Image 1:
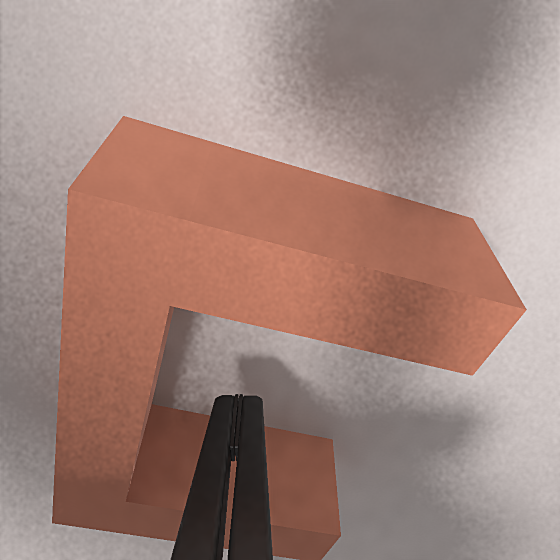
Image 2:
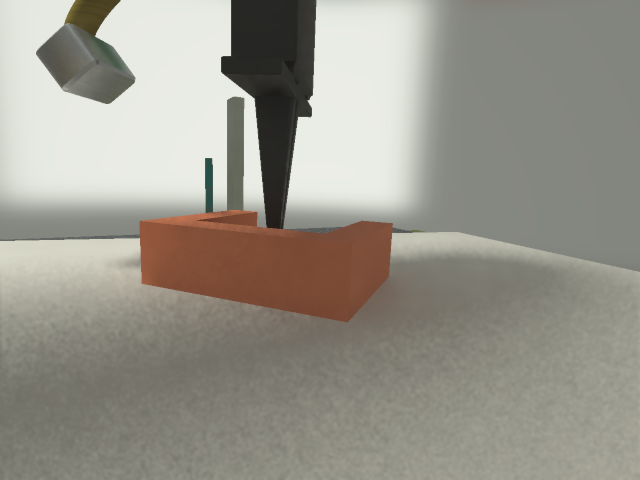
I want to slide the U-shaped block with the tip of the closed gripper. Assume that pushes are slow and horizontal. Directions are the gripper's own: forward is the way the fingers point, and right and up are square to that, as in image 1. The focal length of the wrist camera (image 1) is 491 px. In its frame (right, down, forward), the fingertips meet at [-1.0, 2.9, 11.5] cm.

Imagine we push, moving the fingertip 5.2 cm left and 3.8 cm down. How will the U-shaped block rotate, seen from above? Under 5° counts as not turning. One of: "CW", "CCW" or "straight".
CW

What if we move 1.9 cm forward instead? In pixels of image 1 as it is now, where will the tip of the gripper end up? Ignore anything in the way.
[244, 342]

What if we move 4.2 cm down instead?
[246, 493]

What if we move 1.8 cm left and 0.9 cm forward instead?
[168, 370]
